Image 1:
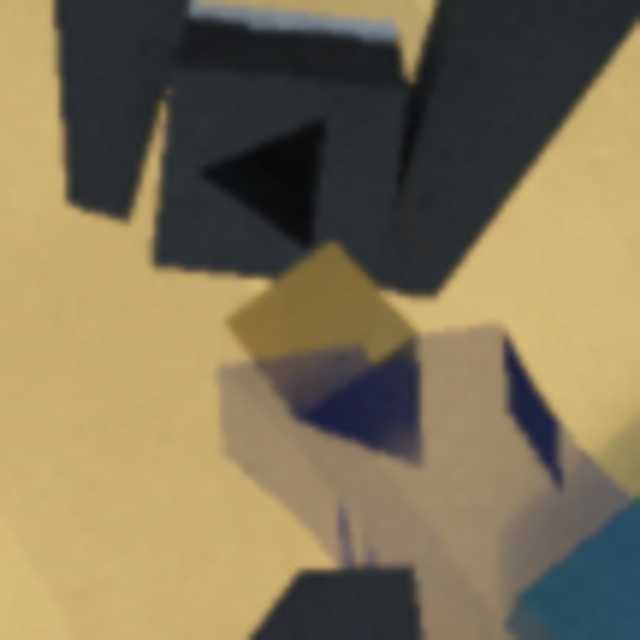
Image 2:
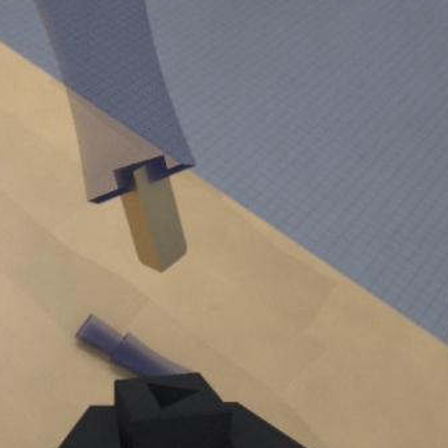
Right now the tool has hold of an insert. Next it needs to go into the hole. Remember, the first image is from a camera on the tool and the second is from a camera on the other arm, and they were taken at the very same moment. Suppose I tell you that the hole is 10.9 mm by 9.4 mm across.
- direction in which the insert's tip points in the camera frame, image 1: [-0.24, -0.26, 0.94]
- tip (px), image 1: (295, 305)
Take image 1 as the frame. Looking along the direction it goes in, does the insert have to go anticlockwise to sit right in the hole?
No
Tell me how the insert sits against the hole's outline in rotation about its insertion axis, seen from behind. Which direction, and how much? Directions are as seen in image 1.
Counterclockwise, 10 degrees
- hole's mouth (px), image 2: (169, 393)
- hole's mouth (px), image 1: (277, 180)
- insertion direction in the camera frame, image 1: [0.04, -0.25, 0.97]
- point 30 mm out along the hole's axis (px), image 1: (275, 316)
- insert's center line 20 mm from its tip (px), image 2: (132, 150)
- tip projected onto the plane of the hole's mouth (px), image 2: (160, 392)
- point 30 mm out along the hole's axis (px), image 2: (173, 235)
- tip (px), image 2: (163, 263)
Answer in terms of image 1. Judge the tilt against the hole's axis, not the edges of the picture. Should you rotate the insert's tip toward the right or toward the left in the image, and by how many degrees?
Toward the right, 16°
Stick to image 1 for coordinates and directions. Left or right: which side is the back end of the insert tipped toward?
Right
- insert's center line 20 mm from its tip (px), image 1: (393, 424)
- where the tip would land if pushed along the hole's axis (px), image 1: (295, 193)
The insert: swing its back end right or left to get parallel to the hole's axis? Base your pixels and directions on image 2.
right
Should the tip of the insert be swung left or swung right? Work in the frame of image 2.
It should be swung left.
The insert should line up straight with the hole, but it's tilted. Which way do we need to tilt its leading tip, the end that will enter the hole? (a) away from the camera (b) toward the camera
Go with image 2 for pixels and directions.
b
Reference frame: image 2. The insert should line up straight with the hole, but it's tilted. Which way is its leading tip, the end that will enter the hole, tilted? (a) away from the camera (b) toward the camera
a
